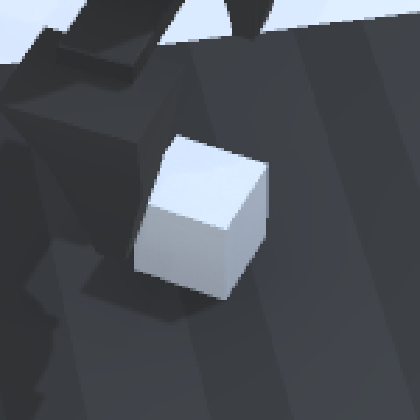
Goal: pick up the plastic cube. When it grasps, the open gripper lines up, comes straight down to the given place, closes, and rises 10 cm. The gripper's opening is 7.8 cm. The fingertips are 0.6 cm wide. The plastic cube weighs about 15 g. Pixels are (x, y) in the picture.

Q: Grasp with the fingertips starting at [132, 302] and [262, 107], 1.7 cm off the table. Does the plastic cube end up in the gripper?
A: Yes.
